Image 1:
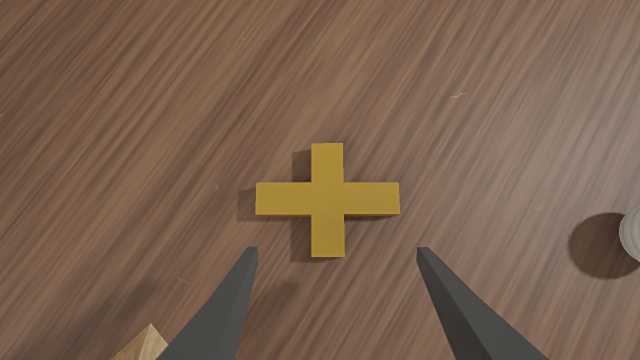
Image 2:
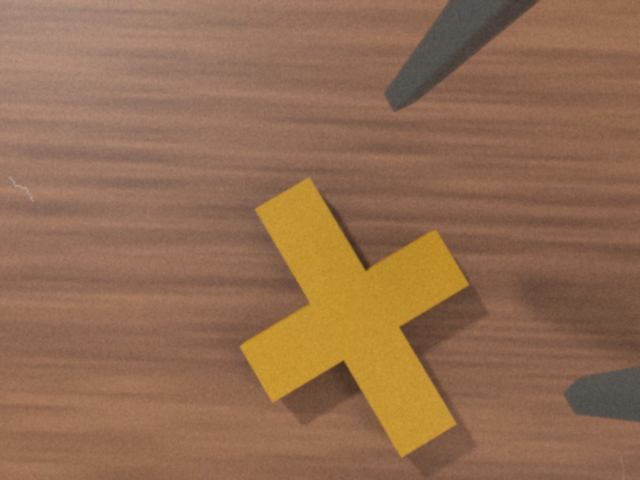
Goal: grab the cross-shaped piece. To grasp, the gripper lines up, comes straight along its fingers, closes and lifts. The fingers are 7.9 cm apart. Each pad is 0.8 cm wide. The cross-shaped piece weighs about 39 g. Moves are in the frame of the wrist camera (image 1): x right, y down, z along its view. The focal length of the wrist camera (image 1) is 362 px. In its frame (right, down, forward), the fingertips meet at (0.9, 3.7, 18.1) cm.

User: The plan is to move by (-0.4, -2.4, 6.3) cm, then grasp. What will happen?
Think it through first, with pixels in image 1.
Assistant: Open fingertips: (268, 198) and (386, 198)
Their height above the table: 0.8 cm
Way in: a finger hits the cross-shaped piece at (388, 207).
Answer: A finger hits the cross-shaped piece on the way in.

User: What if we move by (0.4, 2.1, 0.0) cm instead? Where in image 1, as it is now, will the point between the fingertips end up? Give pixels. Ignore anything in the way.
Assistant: (345, 296)

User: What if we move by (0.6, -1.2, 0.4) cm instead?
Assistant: (348, 228)
